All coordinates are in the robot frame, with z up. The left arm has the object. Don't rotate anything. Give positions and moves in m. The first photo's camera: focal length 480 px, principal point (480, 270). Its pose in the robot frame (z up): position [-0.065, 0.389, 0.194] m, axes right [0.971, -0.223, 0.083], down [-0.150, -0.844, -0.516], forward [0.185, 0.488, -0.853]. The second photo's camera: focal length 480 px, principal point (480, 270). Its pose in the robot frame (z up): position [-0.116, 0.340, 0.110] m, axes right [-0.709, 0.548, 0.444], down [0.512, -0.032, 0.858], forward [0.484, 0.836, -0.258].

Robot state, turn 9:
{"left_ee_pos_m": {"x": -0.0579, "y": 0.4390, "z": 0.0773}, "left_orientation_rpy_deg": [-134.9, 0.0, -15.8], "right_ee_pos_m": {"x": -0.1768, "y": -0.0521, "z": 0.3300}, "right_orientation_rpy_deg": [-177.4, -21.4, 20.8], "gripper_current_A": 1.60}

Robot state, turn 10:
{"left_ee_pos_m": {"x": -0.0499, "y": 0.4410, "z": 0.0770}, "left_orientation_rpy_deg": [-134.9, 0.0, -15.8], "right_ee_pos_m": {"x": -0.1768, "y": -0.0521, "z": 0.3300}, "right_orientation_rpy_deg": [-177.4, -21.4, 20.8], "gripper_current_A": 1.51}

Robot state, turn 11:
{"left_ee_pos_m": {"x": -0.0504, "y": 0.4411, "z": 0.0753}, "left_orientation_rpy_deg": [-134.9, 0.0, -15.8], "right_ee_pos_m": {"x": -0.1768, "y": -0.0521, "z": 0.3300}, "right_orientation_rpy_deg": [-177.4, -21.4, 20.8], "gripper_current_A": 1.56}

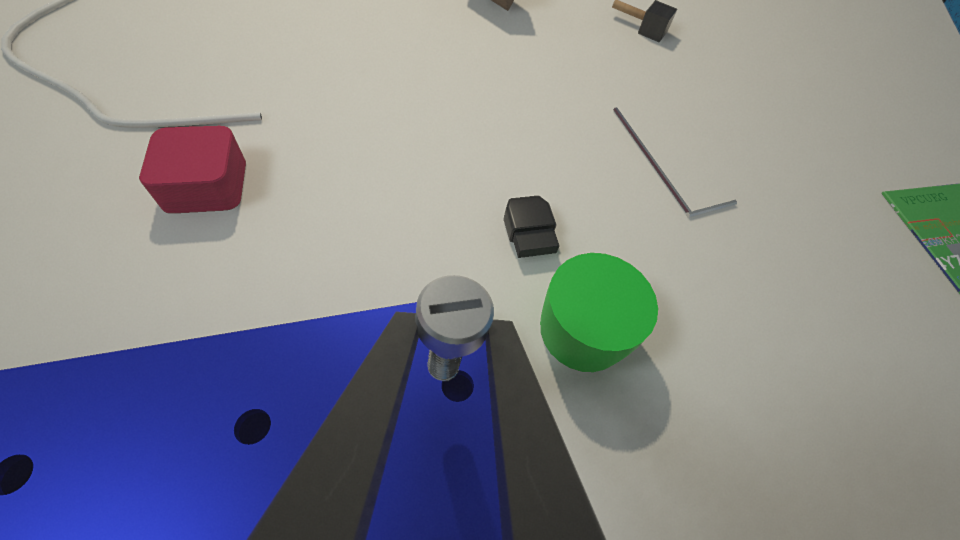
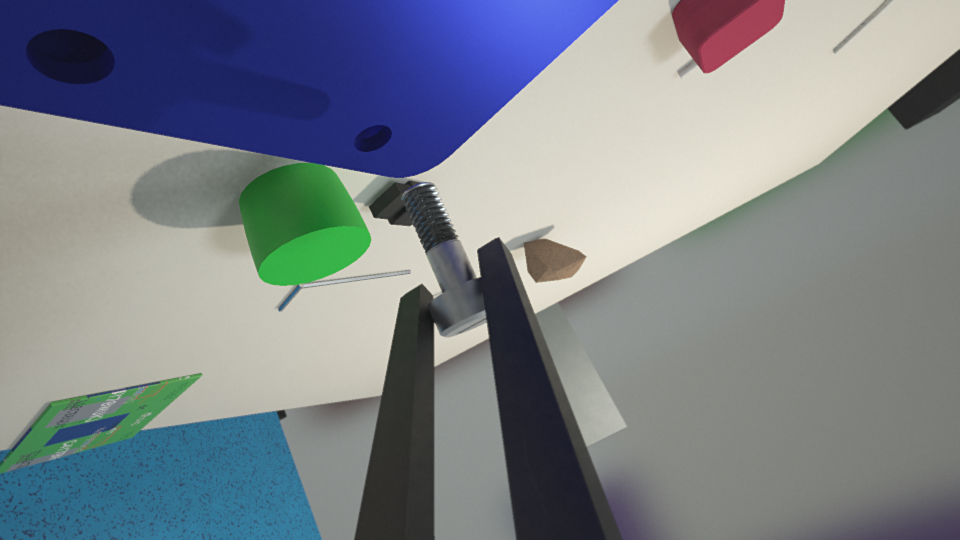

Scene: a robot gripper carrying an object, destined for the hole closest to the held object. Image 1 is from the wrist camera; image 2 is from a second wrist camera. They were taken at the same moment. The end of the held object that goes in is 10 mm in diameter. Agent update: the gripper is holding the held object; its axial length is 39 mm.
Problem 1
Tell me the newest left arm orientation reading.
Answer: [-134.9, 0.0, -15.8]

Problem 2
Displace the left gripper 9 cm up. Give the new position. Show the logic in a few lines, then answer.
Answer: Now at {"x": -0.0504, "y": 0.4411, "z": 0.0753}
Move by {"x": 0.0000, "y": 0.0000, "z": 0.0900}
x: -0.0504 + 0.0000 = -0.0504
y: 0.4411 + 0.0000 = 0.4411
z: 0.0753 + 0.0900 = 0.1653
Answer: {"x": -0.0504, "y": 0.4411, "z": 0.1653}
